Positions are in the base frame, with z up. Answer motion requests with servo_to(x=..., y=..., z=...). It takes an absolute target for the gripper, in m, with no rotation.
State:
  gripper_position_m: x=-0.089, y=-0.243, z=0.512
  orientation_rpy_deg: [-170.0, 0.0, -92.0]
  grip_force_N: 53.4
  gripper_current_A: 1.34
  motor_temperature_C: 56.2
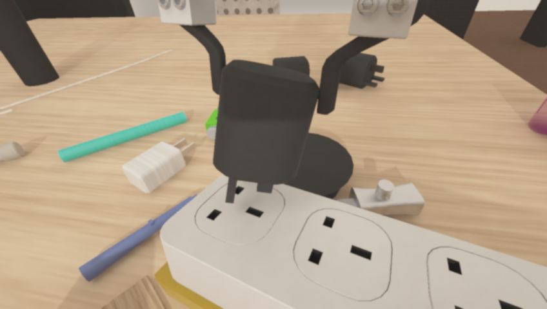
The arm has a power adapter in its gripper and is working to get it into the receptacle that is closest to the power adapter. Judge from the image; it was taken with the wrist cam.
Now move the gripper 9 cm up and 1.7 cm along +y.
servo_to(x=-0.089, y=-0.226, z=0.602)
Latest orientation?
[-170.0, 0.0, -92.0]
